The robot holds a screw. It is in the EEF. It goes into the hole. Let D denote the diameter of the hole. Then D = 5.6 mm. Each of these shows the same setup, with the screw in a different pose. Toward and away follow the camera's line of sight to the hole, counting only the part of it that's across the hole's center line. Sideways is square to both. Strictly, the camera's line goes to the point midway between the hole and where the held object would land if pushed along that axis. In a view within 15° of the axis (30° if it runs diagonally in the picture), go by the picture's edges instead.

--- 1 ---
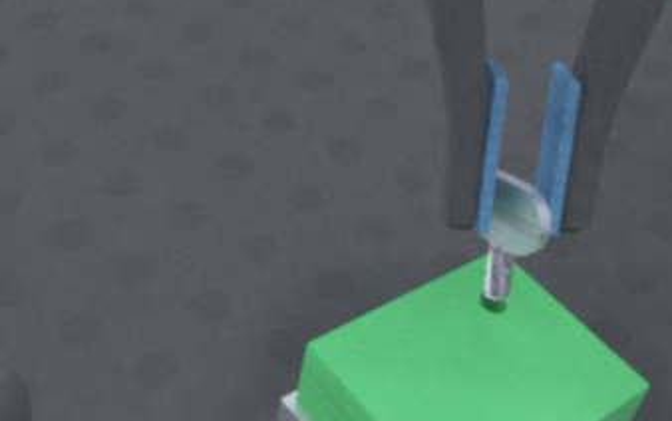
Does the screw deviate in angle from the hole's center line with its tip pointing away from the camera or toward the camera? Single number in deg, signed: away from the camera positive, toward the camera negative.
-14
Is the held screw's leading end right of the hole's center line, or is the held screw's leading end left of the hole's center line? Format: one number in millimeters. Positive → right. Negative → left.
-0.1
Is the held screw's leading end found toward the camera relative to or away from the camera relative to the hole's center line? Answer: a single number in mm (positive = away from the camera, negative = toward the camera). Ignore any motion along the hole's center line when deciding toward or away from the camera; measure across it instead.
-4.3
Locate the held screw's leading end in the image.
[496, 293]
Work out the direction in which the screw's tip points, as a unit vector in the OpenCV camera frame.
[-0.07, 0.92, 0.39]
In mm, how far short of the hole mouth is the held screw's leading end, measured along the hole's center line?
6.4 mm

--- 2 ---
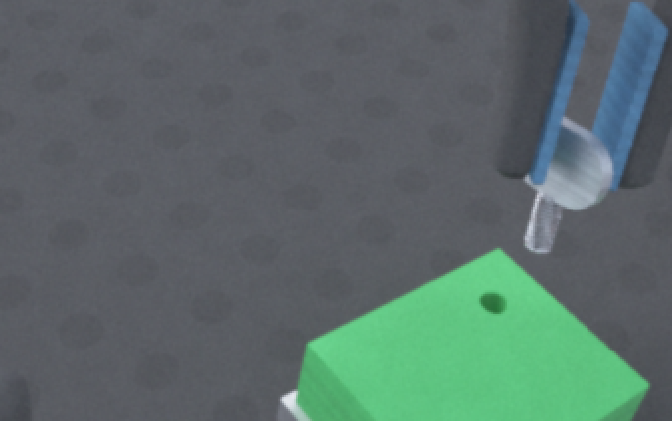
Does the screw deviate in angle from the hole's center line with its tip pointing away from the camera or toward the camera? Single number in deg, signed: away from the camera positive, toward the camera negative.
-10
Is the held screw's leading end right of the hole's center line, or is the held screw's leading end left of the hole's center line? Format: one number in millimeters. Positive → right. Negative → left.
3.7
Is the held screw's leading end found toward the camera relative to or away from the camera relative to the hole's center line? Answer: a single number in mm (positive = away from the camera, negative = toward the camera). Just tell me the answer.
-8.5
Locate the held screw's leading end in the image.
[537, 245]
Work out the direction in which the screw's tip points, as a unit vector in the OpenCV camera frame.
[-0.16, 0.87, 0.47]
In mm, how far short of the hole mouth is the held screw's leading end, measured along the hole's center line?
24.9 mm

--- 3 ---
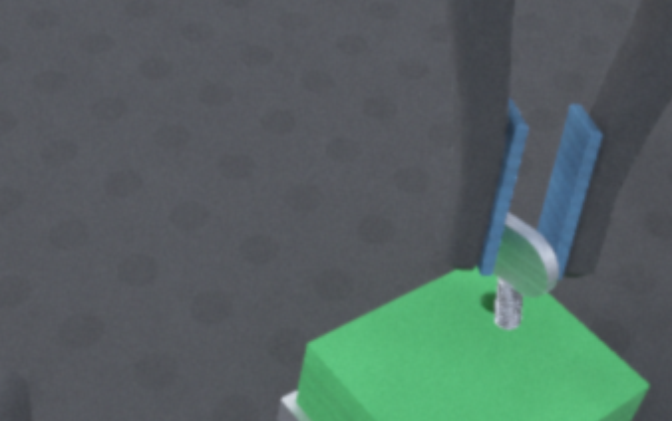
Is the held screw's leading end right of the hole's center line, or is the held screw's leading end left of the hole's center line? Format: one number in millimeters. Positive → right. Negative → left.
3.7
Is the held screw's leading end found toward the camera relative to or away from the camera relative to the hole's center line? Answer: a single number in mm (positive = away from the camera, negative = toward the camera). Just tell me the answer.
-8.2
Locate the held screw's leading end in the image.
[507, 321]
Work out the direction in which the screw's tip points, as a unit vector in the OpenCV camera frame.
[0.02, 0.81, 0.59]
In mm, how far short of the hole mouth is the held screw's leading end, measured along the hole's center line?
4.6 mm

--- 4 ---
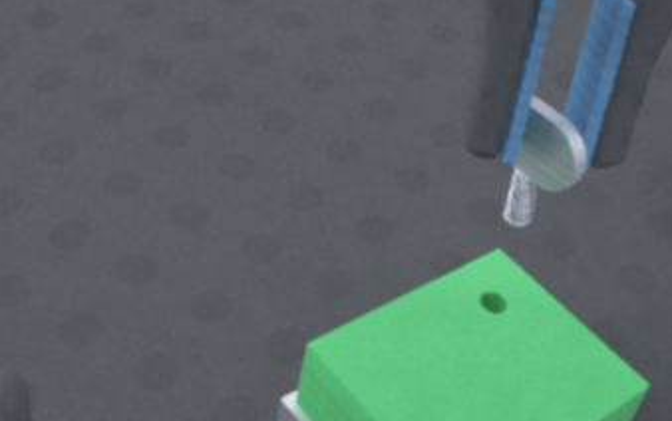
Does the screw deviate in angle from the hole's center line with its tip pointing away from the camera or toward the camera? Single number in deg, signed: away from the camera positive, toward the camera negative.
1
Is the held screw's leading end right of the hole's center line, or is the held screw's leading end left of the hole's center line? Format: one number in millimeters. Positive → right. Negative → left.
-1.4
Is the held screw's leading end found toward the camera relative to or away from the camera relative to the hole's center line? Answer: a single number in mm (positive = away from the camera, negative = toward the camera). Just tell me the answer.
-5.8
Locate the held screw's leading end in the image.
[517, 217]
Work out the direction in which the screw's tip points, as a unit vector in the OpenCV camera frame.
[-0.11, 0.77, 0.63]
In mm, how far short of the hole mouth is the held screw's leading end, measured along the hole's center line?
27.1 mm

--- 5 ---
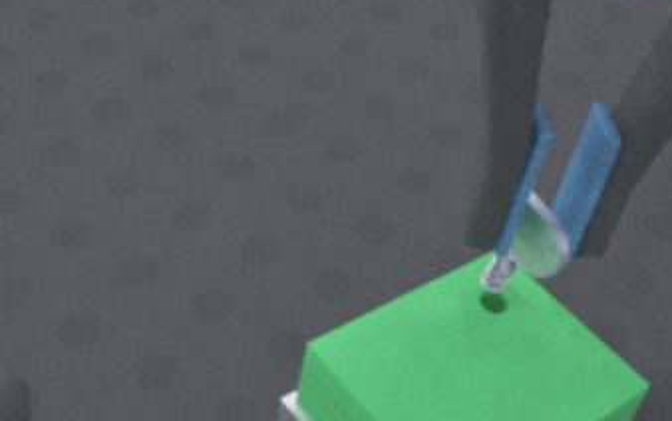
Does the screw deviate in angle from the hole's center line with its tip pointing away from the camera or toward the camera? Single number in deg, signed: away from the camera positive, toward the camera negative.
4
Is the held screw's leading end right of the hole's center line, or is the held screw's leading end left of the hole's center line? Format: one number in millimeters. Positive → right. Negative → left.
-1.7
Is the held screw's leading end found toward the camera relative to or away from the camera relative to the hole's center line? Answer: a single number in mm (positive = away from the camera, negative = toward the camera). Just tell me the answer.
4.1
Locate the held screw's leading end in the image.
[492, 282]
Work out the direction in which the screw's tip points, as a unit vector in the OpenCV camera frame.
[-0.30, 0.65, 0.70]
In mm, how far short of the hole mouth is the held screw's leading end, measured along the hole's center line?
1.0 mm

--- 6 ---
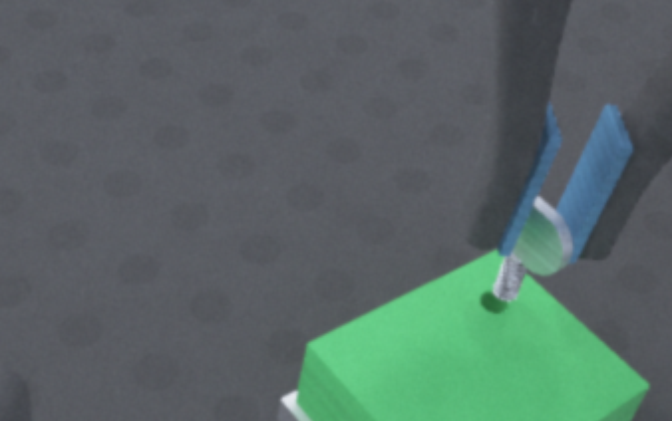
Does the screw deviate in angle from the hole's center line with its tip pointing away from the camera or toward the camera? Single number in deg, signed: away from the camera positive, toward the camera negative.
0
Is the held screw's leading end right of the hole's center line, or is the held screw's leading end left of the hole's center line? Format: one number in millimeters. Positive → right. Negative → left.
1.3
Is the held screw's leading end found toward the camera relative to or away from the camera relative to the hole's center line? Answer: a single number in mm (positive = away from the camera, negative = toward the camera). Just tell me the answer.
0.9
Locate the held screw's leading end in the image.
[505, 292]
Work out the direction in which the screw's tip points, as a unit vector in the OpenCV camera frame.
[-0.18, 0.76, 0.62]
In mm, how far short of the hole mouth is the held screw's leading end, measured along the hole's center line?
2.7 mm

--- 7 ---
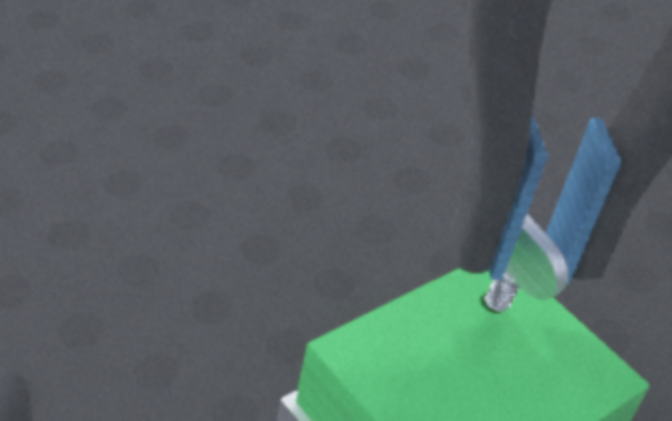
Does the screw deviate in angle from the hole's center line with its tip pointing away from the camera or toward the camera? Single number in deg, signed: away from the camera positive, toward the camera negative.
11
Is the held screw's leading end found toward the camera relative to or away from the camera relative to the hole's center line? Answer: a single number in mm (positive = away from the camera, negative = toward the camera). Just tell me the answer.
-3.1
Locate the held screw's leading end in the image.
[498, 300]
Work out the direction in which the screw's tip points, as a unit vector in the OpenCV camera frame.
[-0.18, 0.61, 0.77]
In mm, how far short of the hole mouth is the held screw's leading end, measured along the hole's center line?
3.7 mm

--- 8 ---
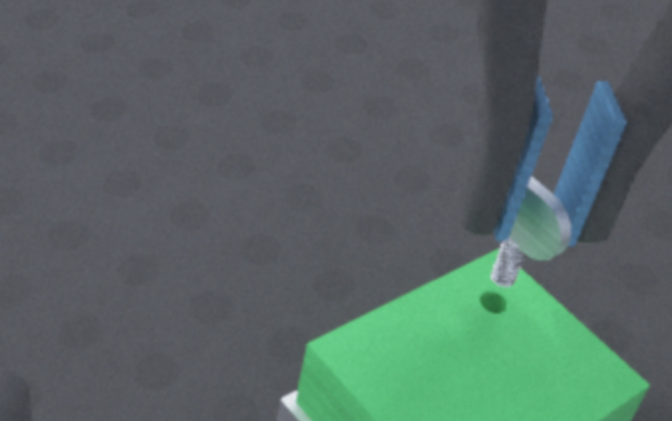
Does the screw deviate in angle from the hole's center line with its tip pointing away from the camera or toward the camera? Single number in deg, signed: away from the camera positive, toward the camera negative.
0
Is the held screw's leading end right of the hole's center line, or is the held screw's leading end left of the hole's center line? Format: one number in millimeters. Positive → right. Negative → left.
0.0
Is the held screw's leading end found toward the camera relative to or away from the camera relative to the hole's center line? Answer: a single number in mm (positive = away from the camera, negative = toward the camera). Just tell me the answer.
0.0
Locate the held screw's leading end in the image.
[502, 278]
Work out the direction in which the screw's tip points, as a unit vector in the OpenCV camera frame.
[-0.18, 0.76, 0.62]
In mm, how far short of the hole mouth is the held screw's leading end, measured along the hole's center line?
6.7 mm
